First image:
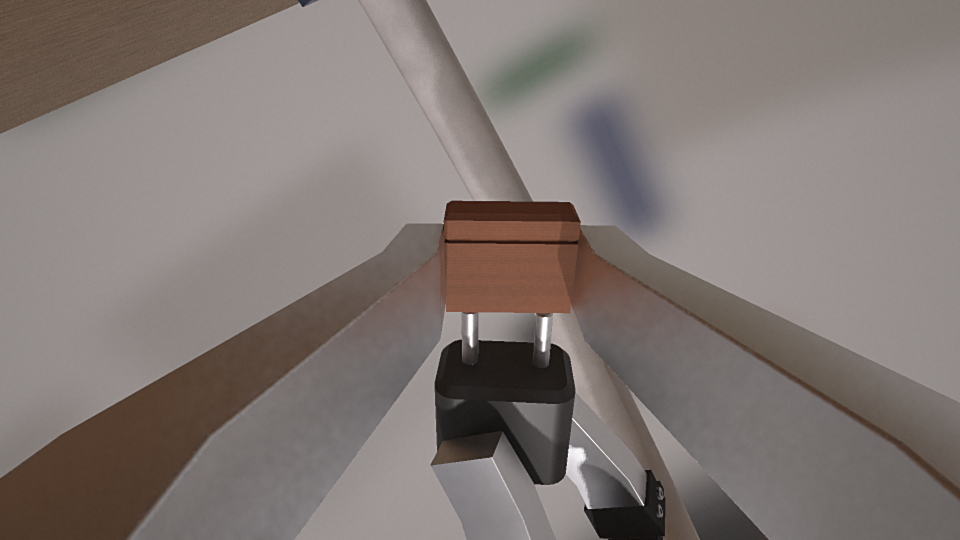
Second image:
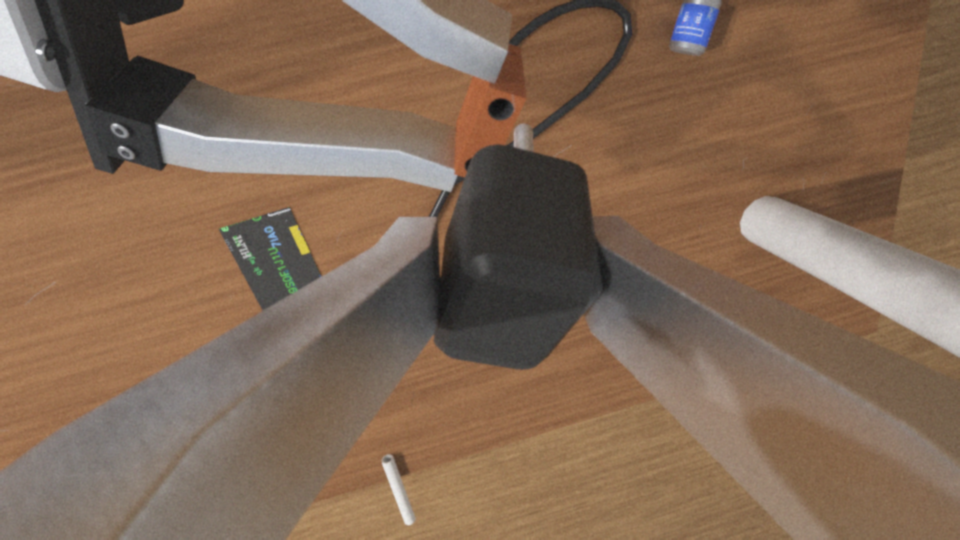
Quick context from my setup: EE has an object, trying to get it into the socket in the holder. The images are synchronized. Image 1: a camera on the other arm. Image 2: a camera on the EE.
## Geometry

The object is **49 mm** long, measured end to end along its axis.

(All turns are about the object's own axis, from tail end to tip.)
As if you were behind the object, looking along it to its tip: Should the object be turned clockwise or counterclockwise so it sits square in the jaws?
Counterclockwise
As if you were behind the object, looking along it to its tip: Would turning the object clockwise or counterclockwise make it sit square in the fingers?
Counterclockwise
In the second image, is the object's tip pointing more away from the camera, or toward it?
Away
